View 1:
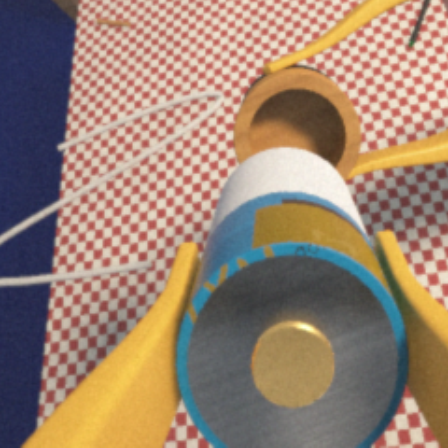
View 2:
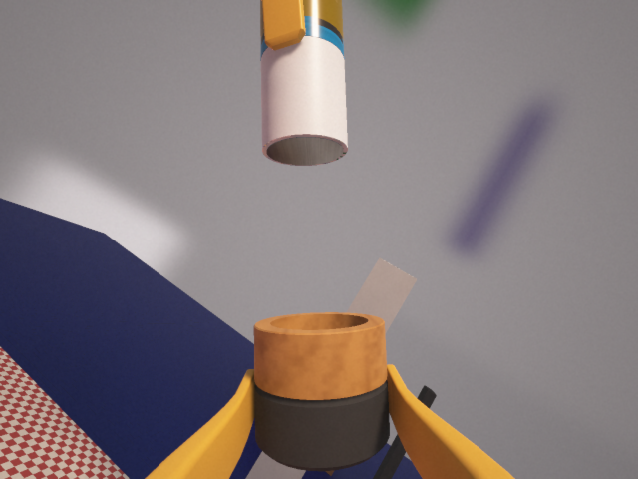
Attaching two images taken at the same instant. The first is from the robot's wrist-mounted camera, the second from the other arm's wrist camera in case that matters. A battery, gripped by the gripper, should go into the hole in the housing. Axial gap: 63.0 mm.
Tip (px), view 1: [284, 215]
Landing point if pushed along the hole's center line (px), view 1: [281, 154]
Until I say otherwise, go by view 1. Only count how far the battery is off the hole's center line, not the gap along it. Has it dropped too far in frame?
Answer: Yes
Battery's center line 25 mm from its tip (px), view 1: [287, 257]
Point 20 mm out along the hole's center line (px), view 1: [299, 150]
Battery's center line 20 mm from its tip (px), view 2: [303, 103]
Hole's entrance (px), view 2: [319, 321]
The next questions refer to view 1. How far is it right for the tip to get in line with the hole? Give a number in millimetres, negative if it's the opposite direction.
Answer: +5.4
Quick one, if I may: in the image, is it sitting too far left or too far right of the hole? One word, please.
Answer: left
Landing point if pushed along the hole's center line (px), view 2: [309, 318]
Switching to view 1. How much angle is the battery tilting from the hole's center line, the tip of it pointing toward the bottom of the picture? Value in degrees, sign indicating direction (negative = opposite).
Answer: 0
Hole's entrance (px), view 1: [297, 137]
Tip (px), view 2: [305, 152]
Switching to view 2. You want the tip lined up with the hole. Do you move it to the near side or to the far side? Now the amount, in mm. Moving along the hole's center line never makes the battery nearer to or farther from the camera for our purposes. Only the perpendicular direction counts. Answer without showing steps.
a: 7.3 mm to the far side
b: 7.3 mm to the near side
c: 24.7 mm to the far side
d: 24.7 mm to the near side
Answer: b
